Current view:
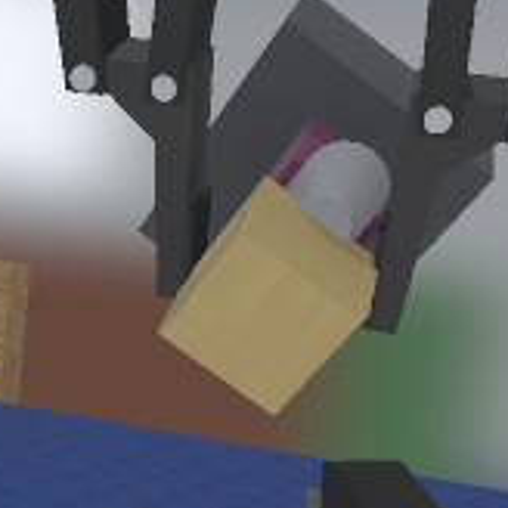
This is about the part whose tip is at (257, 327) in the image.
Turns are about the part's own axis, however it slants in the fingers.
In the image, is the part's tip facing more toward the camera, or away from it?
Toward
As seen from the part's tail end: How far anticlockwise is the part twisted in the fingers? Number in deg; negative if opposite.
+30
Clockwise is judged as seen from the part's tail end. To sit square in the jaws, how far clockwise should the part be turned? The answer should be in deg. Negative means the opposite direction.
+30
